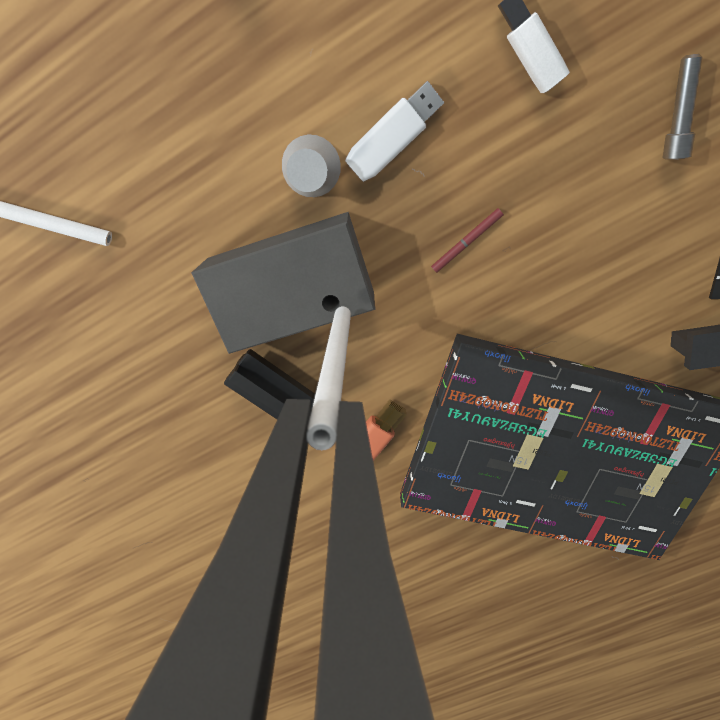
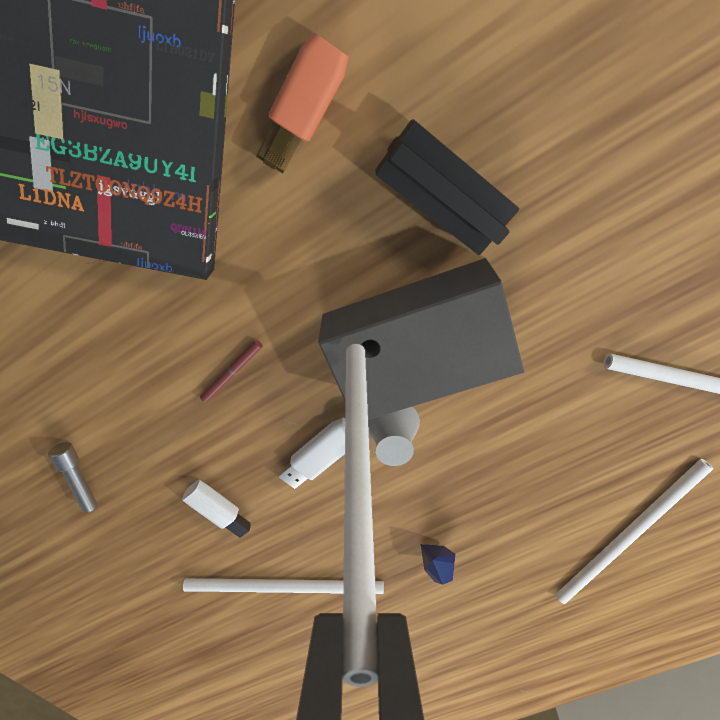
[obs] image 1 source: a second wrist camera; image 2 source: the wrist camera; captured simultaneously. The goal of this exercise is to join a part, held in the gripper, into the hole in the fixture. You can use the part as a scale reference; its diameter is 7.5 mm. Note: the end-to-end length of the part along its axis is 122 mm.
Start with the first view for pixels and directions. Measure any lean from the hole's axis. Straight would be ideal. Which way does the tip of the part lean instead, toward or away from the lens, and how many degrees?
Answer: Away from the lens, 5°
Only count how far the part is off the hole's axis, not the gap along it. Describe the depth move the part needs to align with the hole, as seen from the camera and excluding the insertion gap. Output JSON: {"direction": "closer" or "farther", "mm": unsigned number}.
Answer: {"direction": "closer", "mm": 2.0}
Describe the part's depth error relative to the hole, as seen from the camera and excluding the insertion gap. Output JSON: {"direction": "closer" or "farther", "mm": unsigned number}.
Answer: {"direction": "farther", "mm": 2.0}
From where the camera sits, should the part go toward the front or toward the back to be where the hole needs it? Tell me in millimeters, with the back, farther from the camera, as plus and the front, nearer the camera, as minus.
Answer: -2.0 mm
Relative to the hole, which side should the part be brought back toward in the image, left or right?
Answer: Left
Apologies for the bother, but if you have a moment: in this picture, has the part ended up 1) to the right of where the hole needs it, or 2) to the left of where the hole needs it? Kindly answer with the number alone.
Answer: 1
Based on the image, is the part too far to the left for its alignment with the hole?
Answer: No
